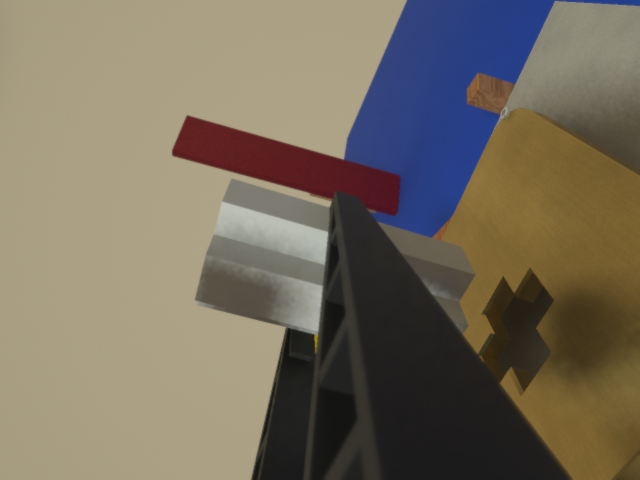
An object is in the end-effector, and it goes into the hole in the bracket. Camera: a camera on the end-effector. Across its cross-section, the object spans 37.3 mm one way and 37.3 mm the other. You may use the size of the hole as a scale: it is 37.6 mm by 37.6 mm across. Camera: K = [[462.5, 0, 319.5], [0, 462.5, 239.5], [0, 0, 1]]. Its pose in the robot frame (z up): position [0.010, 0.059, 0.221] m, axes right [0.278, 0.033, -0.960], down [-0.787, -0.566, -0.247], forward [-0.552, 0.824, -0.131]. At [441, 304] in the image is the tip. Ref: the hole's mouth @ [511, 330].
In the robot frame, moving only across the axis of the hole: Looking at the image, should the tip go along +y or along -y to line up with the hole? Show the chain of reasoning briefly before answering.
Move down in the image ≈ 2.9 mm, along [-0.78, -0.62, 0.00]
Move farther from the camera ≈ -4.3 mm, along [-0.62, 0.78, 0.00]
y: 2.9 × -0.62 + -4.3 × 0.78 = -5.2 mm
Answer: -y

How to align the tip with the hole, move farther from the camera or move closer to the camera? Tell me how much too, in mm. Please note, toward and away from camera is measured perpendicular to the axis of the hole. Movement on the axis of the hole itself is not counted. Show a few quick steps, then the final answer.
Tip at [441, 304], hole at [511, 330]
Gap along the axis ≈ 23.4 mm
Pushed straight in, it lands at [505, 320]
Its miss has a component of 7.3 px farther from the camera
Scale that way ≈ 1.7 px/mm
Offset = 7.3 / 1.7 = 4.3 mm
Answer: 4.3 mm closer

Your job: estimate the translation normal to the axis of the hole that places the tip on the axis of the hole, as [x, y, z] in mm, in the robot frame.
[0.4, -5.1, 0.0]

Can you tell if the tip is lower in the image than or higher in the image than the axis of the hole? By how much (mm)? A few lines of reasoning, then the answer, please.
Tip at [441, 304], hole at [511, 330]
Gap along the axis ≈ 23.4 mm
Pushed straight in, it lands at [505, 320]
Its miss has a component of 8.6 px up in the image
Scale that way ≈ 3.02 px/mm
Offset = 8.6 / 3.02 = 2.8 mm
Answer: 2.8 mm higher

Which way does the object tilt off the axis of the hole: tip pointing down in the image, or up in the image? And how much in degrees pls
1° down

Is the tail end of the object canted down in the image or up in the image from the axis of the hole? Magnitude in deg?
1° up

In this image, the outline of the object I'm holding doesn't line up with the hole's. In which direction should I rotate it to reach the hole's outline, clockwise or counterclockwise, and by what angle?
Counterclockwise, 2°.

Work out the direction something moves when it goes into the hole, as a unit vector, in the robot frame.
[0.00, 0.00, -1.00]

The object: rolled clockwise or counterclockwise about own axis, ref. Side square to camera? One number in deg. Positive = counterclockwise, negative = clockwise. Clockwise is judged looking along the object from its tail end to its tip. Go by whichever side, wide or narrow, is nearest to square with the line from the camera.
-33

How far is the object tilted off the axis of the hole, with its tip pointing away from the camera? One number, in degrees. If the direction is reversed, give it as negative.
2

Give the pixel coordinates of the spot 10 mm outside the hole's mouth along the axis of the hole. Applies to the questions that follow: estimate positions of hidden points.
[483, 324]

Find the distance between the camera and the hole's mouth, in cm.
16.7 cm

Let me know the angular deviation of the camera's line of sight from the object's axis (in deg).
64

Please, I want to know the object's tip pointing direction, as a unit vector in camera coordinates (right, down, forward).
[0.95, 0.27, 0.16]

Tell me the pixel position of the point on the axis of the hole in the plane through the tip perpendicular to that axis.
[445, 314]

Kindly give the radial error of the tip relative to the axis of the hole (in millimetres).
5.1
